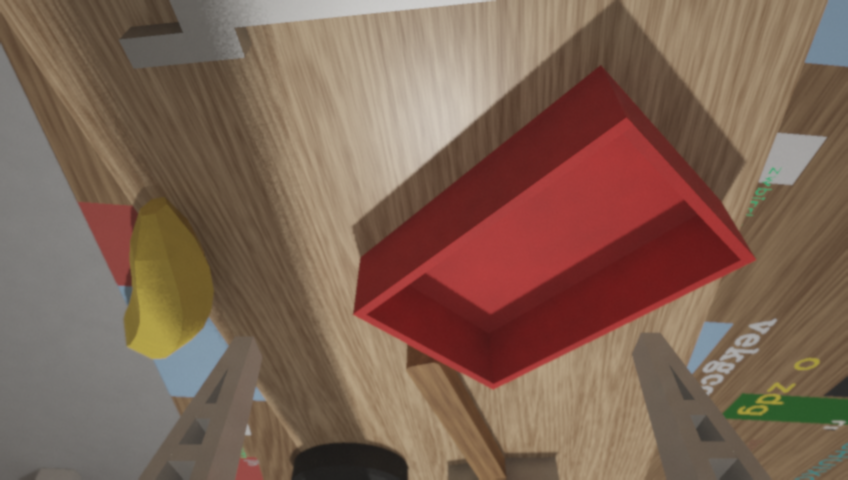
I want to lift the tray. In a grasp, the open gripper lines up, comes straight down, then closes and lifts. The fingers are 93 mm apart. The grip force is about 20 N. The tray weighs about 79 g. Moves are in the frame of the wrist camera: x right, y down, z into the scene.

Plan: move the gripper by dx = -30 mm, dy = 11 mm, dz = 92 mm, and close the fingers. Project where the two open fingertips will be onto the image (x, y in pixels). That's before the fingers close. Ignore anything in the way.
[254, 329] and [476, 327]

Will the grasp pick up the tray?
No.

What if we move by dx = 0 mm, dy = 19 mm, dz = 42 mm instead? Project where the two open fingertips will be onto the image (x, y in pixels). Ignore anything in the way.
[297, 379] and [584, 376]
